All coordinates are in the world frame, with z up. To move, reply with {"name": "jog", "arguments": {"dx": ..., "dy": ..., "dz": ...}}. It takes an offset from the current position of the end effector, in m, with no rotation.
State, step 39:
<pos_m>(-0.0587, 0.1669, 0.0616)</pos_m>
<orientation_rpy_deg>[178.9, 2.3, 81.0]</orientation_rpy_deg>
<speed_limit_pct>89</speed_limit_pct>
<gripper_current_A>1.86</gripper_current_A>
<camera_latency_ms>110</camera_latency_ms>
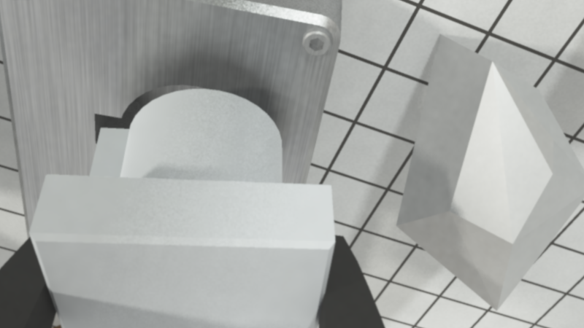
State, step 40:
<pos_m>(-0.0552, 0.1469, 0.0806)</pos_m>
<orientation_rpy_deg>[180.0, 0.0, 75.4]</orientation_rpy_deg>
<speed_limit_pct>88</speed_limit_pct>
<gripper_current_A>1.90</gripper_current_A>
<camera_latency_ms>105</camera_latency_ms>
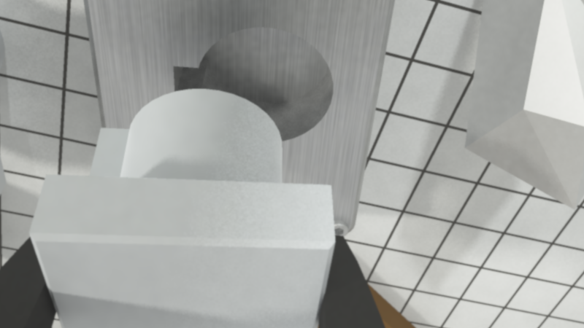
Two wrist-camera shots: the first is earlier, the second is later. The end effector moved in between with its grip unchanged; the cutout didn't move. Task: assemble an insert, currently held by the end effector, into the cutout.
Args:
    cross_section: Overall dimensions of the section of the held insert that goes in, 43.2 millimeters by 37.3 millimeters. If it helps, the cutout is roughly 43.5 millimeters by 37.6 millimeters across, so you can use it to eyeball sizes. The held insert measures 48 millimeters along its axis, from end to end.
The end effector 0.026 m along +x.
{"name": "jog", "arguments": {"dx": 0.0260, "dy": 0.0000, "dz": 0.0000}}
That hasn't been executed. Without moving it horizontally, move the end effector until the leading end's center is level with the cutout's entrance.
{"name": "jog", "arguments": {"dx": 0.0000, "dy": 0.0000, "dz": -0.0264}}
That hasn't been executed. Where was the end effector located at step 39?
(-0.0587, 0.1669, 0.0616)
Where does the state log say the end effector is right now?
(-0.0552, 0.1469, 0.0806)
